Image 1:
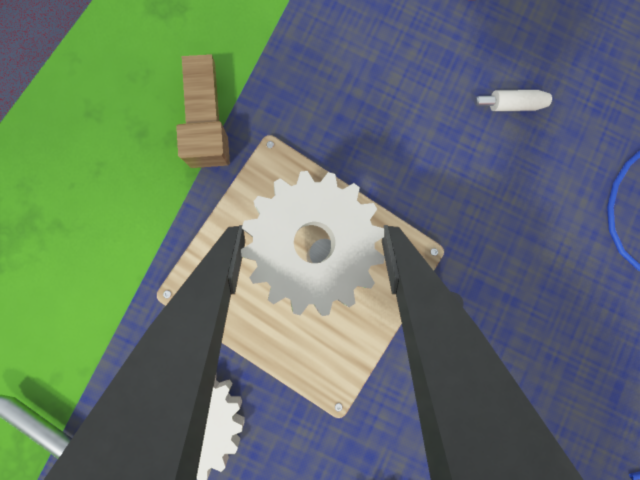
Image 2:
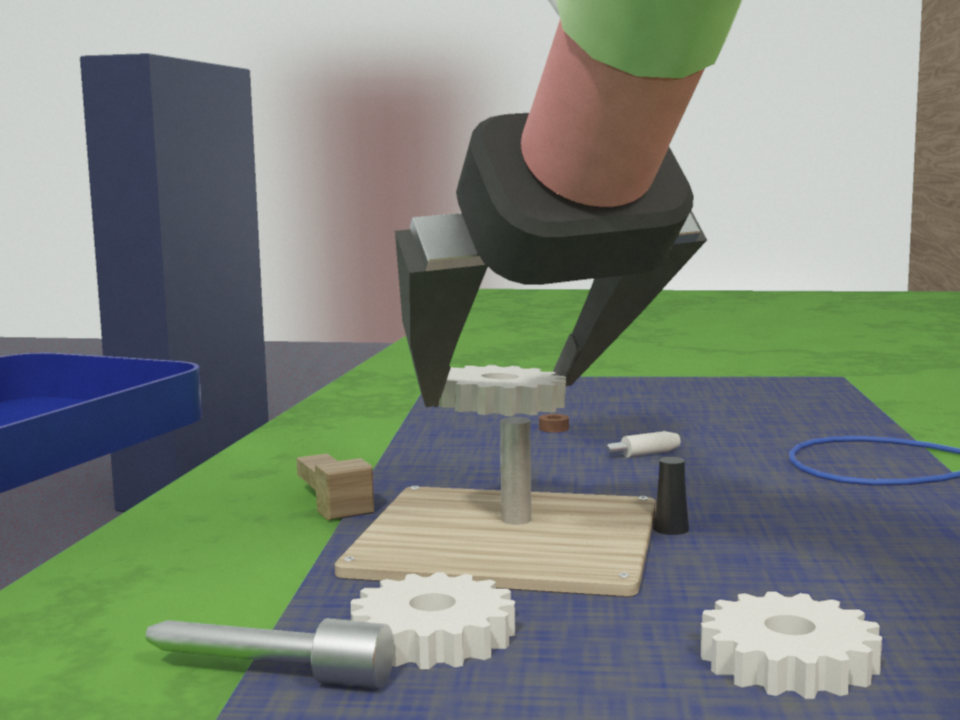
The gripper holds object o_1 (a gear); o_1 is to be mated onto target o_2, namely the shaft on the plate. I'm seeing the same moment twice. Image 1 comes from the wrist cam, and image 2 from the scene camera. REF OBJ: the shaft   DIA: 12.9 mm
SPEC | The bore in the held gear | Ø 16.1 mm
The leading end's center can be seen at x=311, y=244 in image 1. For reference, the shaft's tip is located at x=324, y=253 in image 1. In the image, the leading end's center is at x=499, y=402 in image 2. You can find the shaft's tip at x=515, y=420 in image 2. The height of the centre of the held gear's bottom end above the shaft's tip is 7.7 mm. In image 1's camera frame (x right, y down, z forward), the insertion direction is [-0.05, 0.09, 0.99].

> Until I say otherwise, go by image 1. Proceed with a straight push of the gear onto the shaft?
No. Swing the gear's rear end 3° left, pivoting on its leading end. Shift the gear 5.8 mm right and 3.4 mm toward the bottom of the picture. Then guide it straight on.
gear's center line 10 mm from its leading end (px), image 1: x=314, y=242
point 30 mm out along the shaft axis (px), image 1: x=331, y=250
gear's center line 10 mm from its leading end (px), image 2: x=499, y=378
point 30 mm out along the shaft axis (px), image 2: x=514, y=350
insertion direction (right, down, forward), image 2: [0.02, 0.98, 0.18]
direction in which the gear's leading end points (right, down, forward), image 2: [-0.03, 0.99, 0.15]
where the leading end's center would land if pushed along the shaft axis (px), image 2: x=499, y=420
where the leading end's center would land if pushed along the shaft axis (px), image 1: x=310, y=245
